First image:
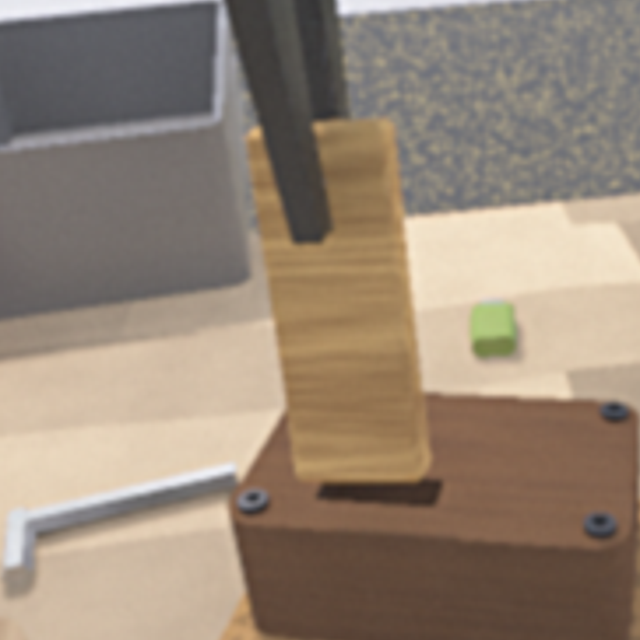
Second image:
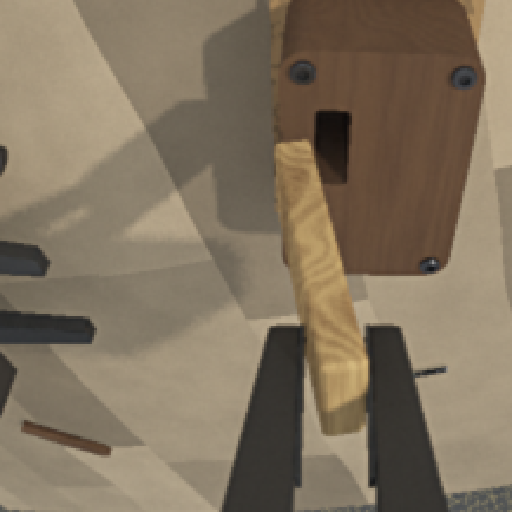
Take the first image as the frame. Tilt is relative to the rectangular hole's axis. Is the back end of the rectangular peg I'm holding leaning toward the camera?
No.

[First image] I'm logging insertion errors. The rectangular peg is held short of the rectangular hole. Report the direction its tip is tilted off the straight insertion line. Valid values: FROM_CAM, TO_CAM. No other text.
TO_CAM

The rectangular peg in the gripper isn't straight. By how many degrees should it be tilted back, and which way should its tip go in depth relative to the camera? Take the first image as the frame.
11°, tip away from the camera

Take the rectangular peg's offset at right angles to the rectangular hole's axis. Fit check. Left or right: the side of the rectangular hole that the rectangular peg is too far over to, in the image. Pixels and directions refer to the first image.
Left

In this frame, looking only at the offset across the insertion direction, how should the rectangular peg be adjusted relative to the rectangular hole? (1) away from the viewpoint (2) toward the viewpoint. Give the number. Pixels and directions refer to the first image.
1

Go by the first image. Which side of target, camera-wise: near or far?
Near.
